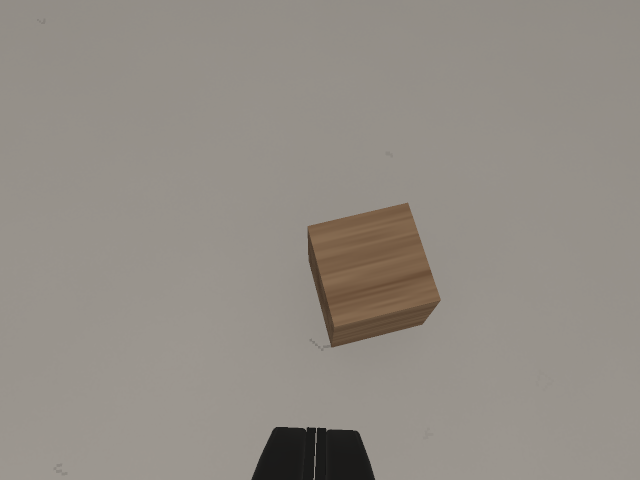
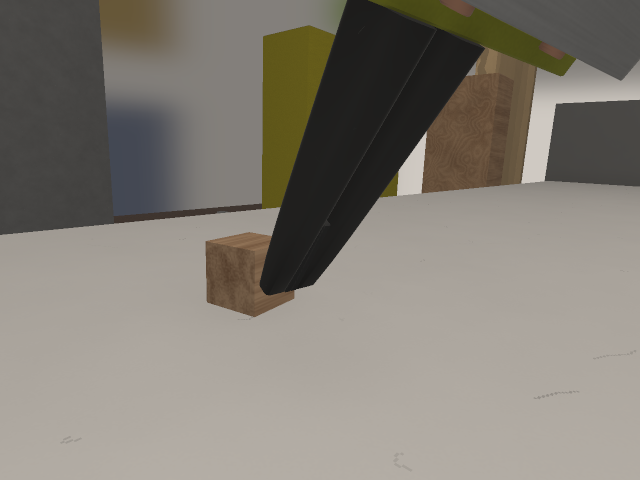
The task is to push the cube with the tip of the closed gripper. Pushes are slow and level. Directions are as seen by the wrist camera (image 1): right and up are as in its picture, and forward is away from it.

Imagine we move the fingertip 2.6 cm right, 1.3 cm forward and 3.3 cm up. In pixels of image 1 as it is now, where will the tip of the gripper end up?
[428, 280]

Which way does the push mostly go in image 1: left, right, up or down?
up

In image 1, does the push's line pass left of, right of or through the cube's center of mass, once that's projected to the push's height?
Right of it

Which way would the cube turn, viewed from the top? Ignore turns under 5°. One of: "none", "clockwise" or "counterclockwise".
counterclockwise
